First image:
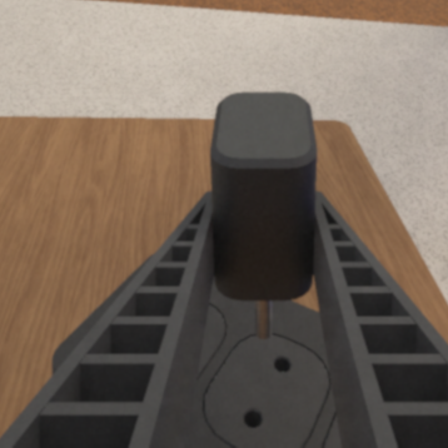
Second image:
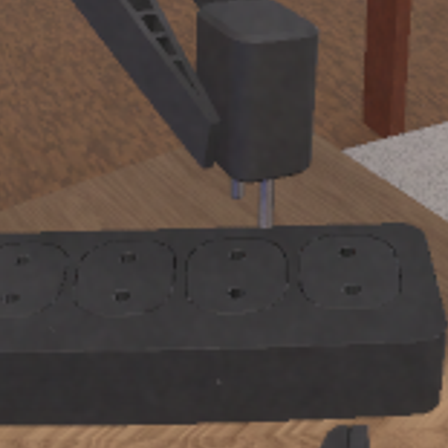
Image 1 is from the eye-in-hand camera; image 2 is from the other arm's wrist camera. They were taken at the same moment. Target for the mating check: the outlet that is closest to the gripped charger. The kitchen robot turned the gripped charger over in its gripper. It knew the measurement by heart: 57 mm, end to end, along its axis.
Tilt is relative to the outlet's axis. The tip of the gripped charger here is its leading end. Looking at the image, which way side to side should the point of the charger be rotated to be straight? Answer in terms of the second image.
Right
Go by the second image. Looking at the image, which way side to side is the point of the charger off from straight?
Left
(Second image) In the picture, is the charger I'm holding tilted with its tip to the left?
Yes
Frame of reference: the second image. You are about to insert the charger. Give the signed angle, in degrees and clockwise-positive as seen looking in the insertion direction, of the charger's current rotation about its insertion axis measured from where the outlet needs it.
-26°
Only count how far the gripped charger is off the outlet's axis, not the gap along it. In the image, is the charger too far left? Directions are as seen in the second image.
No
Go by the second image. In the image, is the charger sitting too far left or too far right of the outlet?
Right
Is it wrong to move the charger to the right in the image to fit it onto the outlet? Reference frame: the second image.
Yes
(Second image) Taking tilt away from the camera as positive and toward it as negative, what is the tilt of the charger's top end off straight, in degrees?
+5°
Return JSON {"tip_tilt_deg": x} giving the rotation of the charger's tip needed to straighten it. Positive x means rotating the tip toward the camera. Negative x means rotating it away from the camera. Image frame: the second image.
{"tip_tilt_deg": -5}
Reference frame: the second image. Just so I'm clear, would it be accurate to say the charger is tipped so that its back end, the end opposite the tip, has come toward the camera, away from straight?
No
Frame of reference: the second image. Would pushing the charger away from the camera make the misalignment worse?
No
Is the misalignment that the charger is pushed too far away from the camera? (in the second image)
No
